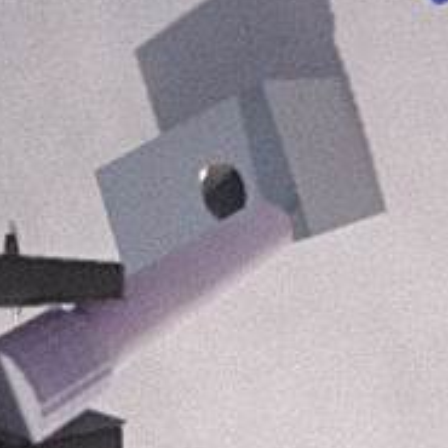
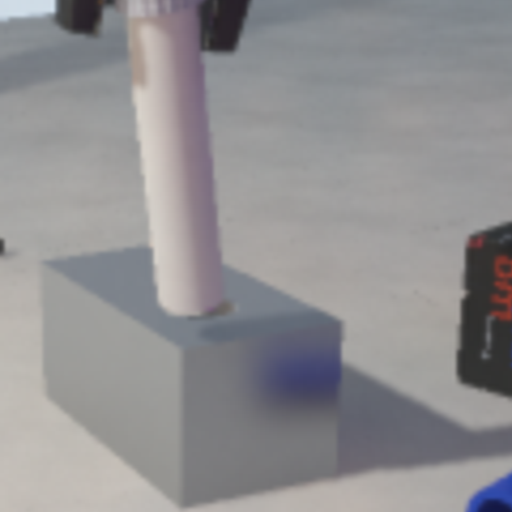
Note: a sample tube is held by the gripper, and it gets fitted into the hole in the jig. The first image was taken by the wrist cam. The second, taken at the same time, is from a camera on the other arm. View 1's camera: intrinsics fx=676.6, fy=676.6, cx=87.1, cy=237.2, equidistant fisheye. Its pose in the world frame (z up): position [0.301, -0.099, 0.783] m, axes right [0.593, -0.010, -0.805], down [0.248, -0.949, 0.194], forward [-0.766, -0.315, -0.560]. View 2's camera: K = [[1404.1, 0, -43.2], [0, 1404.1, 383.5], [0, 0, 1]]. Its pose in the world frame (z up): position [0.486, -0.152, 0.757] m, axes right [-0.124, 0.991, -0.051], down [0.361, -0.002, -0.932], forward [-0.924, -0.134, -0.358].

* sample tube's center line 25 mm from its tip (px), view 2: (180, 187)
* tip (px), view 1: (268, 228)
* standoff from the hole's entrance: 7.9 mm
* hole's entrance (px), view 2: (201, 305)
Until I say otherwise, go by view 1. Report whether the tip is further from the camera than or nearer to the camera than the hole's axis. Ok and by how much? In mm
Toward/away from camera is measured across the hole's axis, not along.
nearer, 18.7 mm
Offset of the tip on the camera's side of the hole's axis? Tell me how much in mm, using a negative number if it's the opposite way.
18.7
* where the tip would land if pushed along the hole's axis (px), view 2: (191, 338)
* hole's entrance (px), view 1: (222, 191)
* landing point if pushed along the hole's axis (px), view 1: (289, 222)
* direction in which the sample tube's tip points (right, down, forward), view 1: [0.69, -0.33, 0.65]
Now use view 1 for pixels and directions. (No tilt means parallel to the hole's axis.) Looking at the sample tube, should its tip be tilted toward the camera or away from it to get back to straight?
toward
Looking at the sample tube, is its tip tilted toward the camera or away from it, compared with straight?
away
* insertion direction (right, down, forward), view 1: [0.81, -0.19, 0.56]
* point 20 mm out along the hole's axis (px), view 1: (163, 204)
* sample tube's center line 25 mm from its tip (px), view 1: (205, 270)
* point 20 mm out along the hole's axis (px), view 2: (202, 216)
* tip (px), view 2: (192, 301)
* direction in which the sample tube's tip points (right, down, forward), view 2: [0.18, 0.85, 0.49]
